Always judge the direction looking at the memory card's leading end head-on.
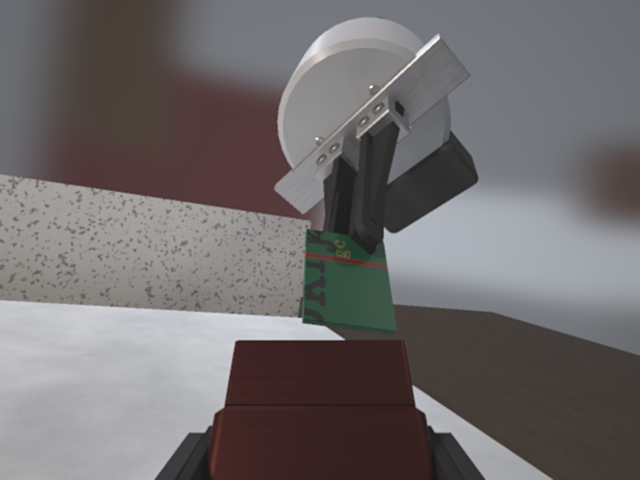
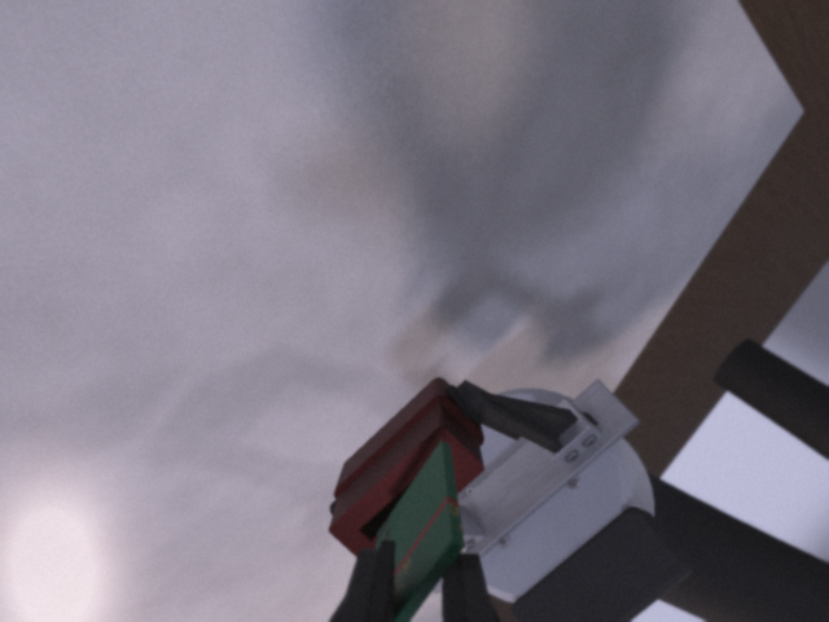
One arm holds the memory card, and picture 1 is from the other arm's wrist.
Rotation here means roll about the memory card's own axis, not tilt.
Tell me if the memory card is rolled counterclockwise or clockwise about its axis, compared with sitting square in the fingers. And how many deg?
counterclockwise, 31°
